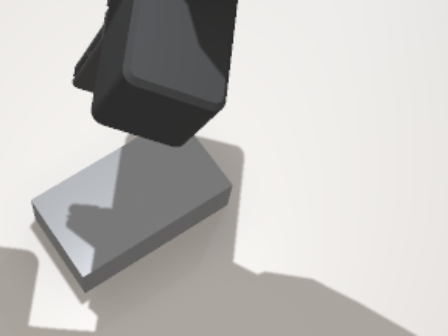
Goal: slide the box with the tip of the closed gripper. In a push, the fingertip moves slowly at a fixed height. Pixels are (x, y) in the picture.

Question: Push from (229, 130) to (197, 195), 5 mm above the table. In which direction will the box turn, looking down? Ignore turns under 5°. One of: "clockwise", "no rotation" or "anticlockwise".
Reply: clockwise
